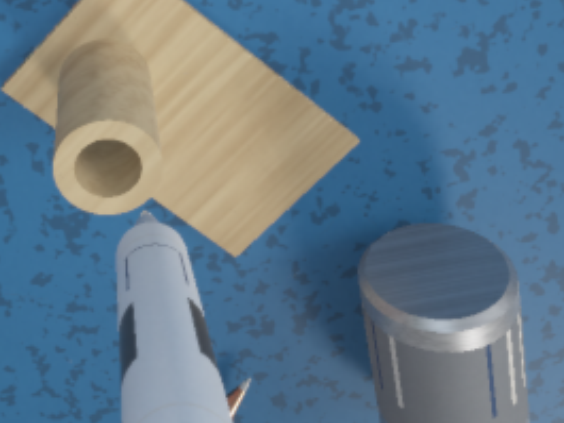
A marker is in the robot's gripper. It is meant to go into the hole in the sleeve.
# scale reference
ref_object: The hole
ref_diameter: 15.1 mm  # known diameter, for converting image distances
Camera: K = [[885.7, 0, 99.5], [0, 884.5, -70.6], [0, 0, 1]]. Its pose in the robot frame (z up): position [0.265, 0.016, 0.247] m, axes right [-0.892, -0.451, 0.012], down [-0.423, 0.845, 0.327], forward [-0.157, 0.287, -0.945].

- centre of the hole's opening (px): [108, 168]
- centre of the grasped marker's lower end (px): [145, 213]
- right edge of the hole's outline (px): [142, 166]
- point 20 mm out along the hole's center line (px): [110, 226]
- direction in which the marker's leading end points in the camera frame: [0.01, 0.02, 1.00]
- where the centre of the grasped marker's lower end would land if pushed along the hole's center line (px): [140, 166]
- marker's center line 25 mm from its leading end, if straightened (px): [153, 301]
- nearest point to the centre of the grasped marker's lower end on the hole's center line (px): [109, 214]

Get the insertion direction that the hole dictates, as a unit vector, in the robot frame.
[0.00, 0.00, -1.00]

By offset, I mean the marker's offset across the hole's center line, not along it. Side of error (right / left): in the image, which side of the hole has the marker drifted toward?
Right

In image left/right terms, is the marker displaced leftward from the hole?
No

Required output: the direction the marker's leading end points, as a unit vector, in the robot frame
[-0.17, 0.30, -0.94]

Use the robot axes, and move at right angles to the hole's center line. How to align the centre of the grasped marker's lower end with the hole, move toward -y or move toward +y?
+y

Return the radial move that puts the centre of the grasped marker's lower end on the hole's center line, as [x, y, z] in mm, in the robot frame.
[6.3, 3.6, 0.0]

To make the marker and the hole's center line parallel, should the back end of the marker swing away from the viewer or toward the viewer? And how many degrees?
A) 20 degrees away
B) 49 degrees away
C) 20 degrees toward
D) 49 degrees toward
A

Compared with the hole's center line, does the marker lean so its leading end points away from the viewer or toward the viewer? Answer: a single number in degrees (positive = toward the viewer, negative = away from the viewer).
-20
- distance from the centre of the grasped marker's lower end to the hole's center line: 7.2 mm
